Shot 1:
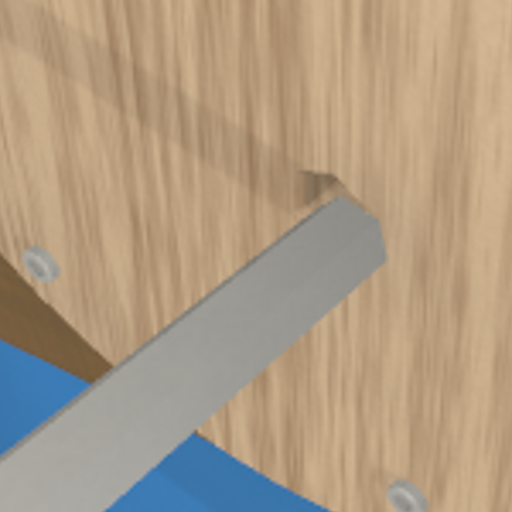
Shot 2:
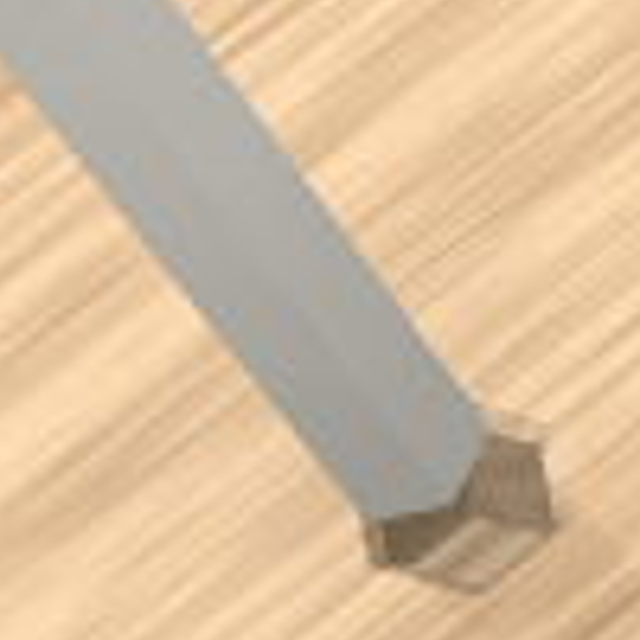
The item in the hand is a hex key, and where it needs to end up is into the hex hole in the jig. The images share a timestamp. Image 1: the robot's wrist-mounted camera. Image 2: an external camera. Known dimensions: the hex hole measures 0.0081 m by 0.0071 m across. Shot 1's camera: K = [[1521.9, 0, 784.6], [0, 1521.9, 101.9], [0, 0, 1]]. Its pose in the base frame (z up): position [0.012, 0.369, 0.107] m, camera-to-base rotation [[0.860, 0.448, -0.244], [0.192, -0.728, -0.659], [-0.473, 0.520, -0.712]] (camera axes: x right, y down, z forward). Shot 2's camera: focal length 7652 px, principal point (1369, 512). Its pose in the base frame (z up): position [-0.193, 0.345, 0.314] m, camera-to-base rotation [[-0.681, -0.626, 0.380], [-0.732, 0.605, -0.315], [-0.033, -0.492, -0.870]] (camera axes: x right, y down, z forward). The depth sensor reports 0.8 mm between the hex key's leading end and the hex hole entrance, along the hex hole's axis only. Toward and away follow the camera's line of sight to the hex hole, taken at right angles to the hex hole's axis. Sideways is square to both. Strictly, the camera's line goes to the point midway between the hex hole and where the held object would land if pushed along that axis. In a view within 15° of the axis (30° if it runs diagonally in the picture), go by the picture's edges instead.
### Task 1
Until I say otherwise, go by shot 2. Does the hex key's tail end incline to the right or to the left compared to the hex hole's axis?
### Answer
left

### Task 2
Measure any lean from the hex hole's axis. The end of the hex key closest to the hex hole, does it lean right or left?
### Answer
It leans right.

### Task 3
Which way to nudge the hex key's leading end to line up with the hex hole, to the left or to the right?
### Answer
right

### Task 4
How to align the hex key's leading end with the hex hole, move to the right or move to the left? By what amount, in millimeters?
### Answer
right, 1.6 mm

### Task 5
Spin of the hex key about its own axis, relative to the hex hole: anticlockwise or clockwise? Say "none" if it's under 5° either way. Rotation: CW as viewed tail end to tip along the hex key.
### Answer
anticlockwise

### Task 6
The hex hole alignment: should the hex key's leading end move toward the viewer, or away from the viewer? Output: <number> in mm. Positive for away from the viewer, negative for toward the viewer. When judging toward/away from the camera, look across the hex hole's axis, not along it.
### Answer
-2.3

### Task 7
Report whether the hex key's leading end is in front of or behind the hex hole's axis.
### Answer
behind
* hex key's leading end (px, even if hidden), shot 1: (353, 233)
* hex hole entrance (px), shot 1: (333, 215)
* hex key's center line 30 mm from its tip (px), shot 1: (80, 460)
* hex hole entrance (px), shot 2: (461, 494)
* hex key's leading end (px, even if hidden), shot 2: (409, 449)
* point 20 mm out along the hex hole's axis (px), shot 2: (392, 241)
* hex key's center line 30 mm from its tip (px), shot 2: (143, 104)
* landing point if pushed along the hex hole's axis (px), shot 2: (412, 459)
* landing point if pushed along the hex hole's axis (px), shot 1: (359, 227)

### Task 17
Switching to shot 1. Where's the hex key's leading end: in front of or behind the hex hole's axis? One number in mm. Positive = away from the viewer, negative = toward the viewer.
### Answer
-1.7

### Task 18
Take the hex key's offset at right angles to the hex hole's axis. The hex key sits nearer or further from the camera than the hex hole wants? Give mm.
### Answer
Nearer, 1.7 mm.
